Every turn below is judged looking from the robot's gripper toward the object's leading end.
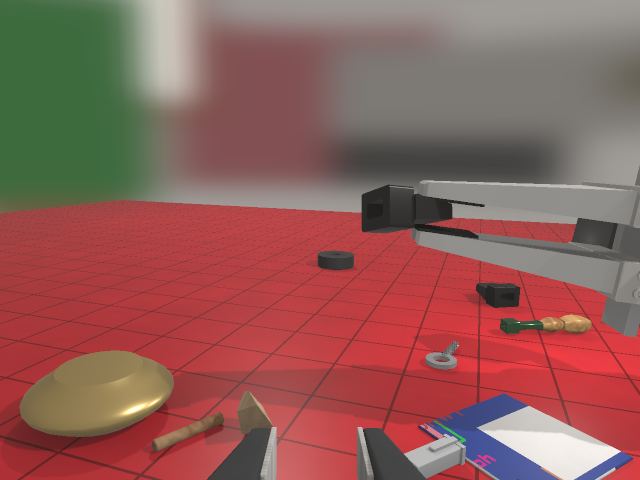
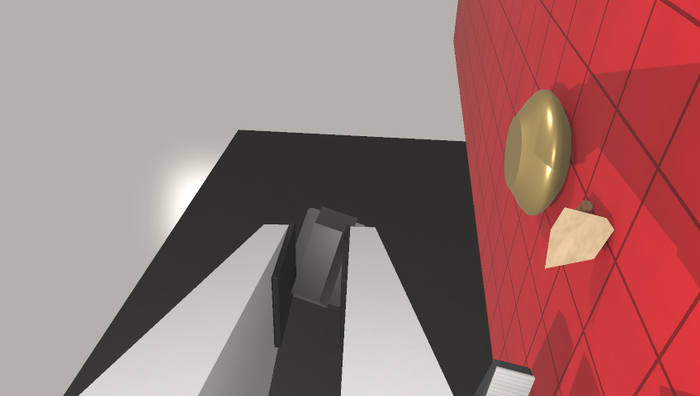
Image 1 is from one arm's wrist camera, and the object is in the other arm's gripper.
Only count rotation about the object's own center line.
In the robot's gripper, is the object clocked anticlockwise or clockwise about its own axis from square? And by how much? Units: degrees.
17° clockwise

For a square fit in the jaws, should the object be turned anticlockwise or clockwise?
anticlockwise
